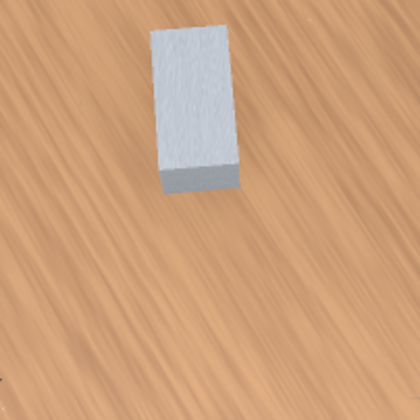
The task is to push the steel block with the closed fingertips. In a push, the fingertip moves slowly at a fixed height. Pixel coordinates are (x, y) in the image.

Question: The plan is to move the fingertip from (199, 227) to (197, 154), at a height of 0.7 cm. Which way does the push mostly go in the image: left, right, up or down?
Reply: up

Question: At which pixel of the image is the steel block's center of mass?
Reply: (195, 109)

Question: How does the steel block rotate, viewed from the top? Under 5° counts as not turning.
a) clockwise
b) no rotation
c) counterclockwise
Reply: b
